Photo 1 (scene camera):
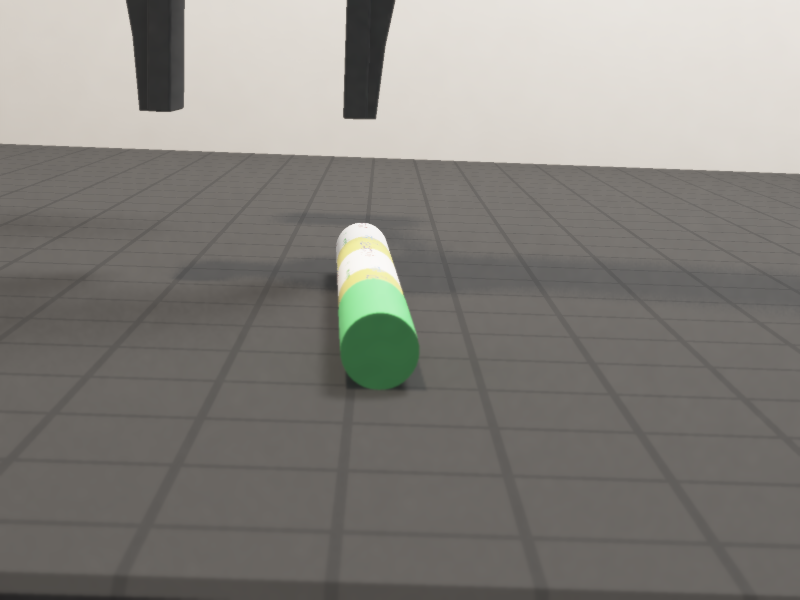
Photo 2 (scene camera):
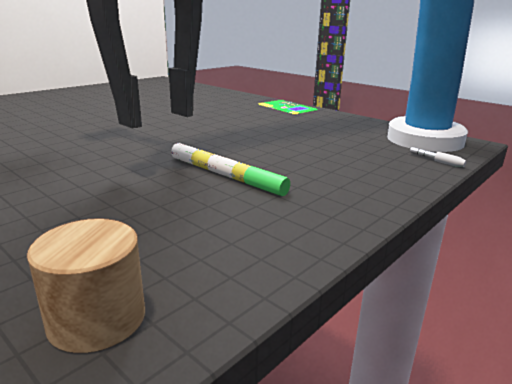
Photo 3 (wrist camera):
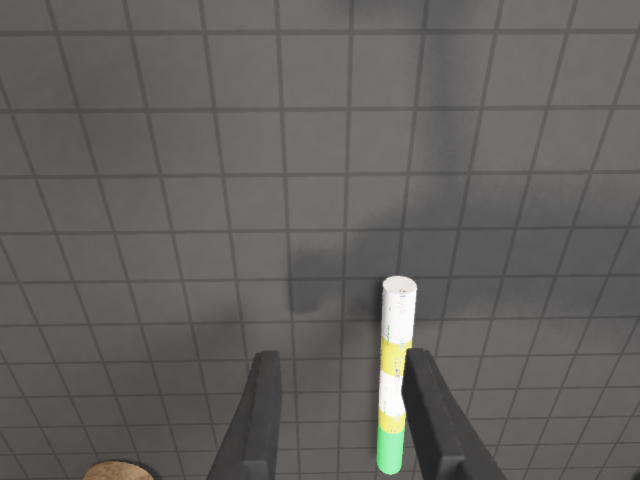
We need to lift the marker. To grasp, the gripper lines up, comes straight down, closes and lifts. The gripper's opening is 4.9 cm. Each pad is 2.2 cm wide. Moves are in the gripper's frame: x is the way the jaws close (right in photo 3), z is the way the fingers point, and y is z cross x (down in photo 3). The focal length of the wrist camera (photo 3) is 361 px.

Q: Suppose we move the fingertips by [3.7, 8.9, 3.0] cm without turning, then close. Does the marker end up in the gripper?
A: No

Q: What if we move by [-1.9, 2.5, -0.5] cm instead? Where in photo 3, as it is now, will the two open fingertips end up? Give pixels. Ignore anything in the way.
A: [239, 426] and [355, 423]

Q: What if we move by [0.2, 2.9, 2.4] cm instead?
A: [291, 377] and [389, 375]
